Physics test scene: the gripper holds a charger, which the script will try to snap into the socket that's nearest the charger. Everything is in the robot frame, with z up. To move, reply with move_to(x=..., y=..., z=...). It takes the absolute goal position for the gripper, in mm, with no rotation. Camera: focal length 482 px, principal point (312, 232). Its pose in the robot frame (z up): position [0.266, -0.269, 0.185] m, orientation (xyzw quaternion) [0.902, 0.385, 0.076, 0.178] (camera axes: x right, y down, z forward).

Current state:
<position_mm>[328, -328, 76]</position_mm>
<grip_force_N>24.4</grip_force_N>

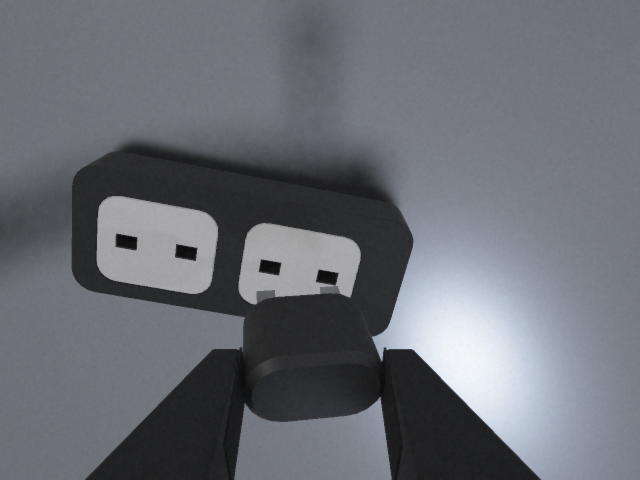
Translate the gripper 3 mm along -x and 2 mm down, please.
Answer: move_to(x=325, y=-328, z=74)
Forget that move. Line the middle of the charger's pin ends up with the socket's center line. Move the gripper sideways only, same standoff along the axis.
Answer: move_to(x=328, y=-328, z=76)
